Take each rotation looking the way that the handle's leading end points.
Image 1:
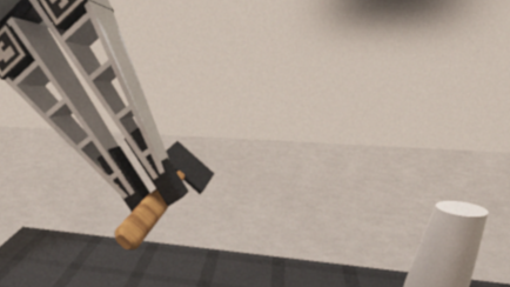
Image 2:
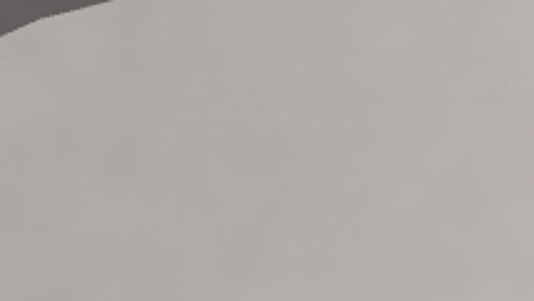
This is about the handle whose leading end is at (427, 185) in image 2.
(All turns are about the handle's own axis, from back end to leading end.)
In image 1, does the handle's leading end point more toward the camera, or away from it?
Toward

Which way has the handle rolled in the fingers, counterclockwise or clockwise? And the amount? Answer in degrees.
15° clockwise
